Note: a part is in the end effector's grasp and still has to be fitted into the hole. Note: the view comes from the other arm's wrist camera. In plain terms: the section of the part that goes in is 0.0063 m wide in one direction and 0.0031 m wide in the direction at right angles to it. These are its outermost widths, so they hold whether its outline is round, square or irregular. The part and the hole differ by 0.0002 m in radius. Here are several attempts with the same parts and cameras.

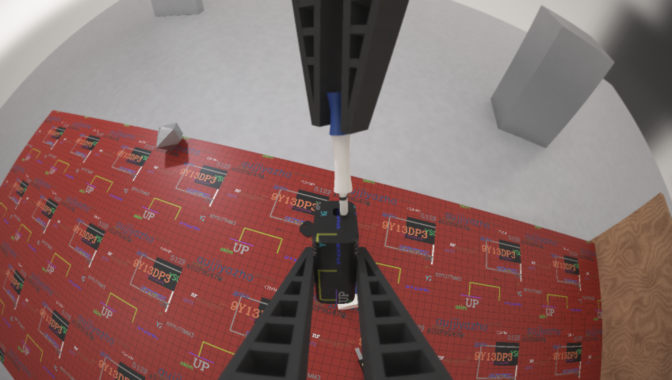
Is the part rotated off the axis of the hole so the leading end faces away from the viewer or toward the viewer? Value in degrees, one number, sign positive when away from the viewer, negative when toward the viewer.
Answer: -10

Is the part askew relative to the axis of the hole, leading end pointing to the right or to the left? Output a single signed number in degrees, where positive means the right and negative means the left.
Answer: 3

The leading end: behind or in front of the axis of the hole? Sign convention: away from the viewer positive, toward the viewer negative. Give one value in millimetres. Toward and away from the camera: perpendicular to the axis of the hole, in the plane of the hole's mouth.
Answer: -1.5

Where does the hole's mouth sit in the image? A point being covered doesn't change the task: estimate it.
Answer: (336, 211)

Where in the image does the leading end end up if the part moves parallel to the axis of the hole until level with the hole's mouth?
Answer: (344, 213)

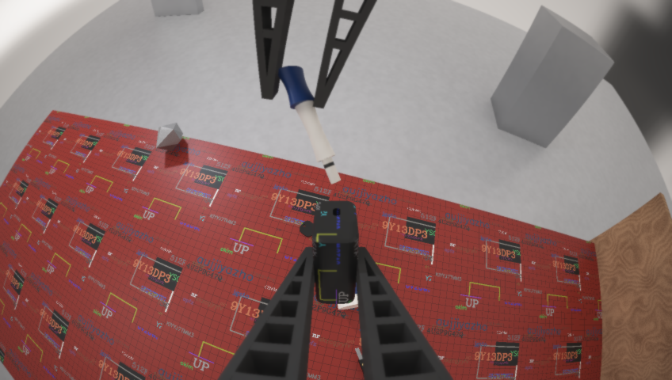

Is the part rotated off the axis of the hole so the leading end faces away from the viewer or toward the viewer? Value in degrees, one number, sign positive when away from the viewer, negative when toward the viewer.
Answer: -24

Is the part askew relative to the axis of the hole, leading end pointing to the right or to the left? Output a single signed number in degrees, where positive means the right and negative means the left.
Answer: 22

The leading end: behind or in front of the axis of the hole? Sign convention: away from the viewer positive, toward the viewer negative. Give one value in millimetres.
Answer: -2.7

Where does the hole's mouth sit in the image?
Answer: (336, 211)

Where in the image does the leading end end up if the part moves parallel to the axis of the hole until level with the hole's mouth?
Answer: (336, 215)

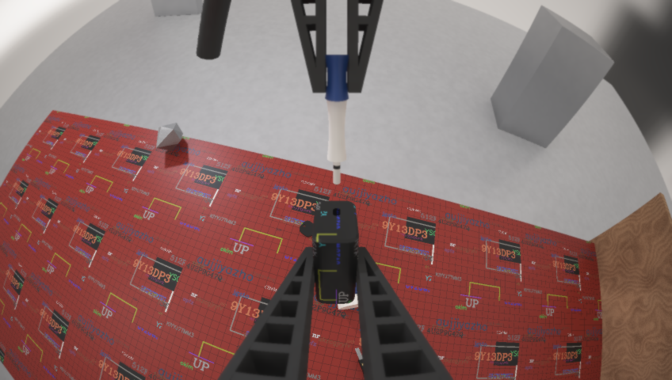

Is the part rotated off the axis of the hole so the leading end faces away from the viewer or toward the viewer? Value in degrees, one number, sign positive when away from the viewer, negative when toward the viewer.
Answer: 0

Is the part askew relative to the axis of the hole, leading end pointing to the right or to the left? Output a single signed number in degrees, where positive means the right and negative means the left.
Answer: 0

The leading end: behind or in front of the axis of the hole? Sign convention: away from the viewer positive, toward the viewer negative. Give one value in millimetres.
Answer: 0.0

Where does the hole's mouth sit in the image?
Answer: (336, 211)

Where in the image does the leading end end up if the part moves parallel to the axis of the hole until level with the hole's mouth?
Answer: (336, 211)

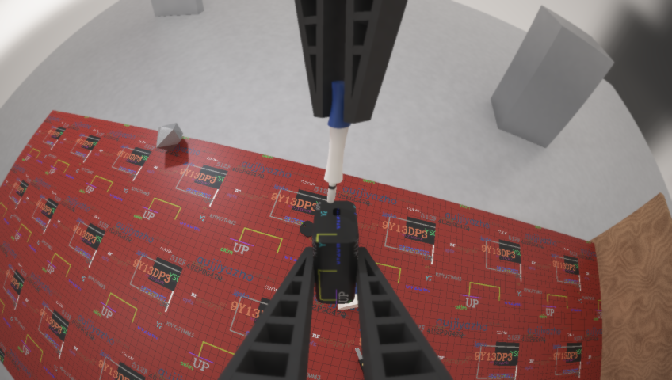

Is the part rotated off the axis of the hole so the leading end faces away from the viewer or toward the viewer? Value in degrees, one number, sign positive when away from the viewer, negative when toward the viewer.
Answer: -1

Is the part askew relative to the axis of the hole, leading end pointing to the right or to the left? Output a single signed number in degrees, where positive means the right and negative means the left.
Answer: -6

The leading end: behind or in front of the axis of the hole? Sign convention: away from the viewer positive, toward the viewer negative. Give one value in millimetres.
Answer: 3.0

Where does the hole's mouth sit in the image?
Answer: (336, 211)

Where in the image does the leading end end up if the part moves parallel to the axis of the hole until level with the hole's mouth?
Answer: (331, 208)

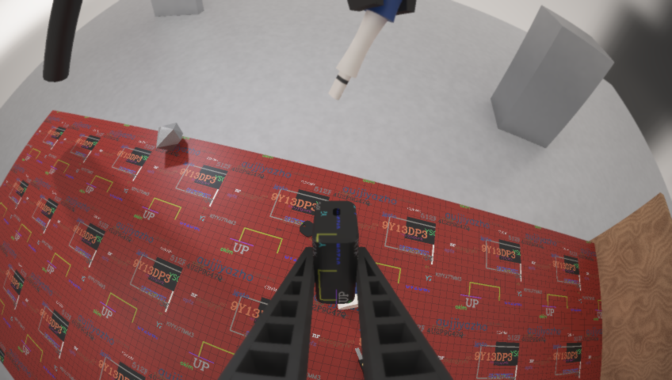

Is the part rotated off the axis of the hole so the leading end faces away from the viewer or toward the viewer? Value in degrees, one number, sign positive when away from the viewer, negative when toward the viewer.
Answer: 5

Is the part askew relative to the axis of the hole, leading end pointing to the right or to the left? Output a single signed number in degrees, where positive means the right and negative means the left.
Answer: -26

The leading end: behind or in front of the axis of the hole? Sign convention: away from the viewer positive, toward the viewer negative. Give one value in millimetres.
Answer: 1.5

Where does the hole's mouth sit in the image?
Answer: (336, 211)

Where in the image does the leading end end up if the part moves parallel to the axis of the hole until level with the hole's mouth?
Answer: (333, 210)
